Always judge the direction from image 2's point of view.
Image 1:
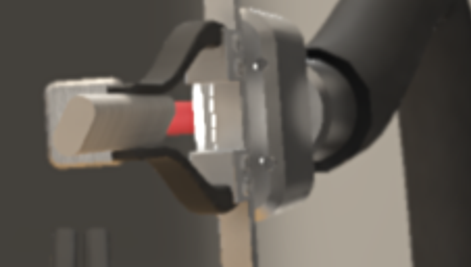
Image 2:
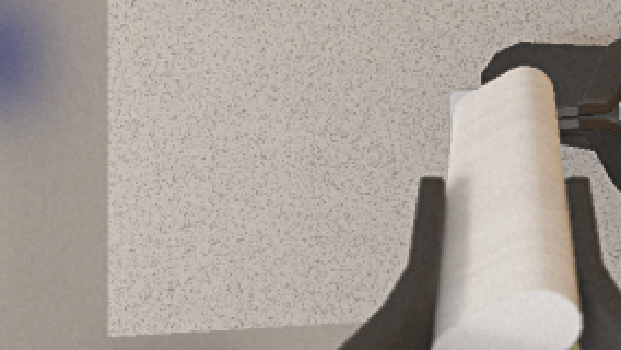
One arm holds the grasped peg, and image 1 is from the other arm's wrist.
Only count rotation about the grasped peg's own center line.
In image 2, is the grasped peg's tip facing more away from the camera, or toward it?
Away
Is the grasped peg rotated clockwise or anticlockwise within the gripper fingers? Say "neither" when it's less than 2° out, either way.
Anticlockwise
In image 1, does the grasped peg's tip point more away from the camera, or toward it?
Toward
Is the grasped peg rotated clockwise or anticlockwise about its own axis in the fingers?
Anticlockwise
